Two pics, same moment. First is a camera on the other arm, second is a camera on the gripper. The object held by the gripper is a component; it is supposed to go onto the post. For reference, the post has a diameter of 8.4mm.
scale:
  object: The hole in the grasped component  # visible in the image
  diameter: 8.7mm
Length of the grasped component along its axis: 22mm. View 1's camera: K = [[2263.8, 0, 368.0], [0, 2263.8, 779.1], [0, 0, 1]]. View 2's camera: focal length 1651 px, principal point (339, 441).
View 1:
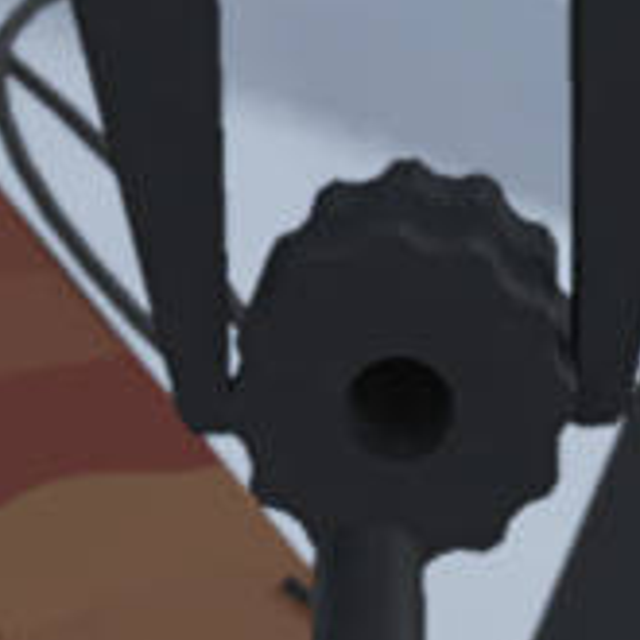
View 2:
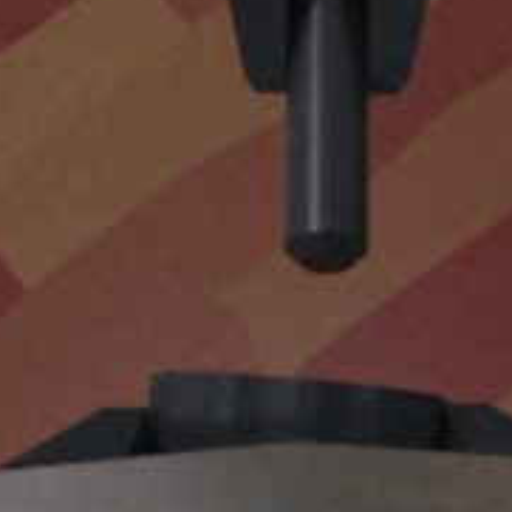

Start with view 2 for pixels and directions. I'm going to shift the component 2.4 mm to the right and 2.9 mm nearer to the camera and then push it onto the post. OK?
Not yet. That move goes the wrong way. Tilt the component's rear end 4 degrees to the right and 16 degrees nearer to the camera, pivoting on its leading end. Move the component 2.4 mm to the right and 2.9 mm further from the camera. Then slide it straight on.
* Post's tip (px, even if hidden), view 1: (368, 552)
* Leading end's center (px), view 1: (398, 410)
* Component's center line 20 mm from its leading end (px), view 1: (414, 327)
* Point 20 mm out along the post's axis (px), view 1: (368, 392)
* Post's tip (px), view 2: (326, 263)
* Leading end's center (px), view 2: (300, 386)
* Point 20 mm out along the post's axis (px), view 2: (325, 461)
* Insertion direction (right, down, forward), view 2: [0.00, -0.95, 0.30]
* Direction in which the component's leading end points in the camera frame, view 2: [0.08, -1.00, 0.03]
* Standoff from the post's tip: 13.7 mm
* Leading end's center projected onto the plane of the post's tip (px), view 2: (301, 251)
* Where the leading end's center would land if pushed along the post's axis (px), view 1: (400, 522)
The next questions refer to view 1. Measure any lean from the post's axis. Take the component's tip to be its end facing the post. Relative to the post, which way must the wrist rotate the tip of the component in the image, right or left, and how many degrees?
Right, 4 degrees
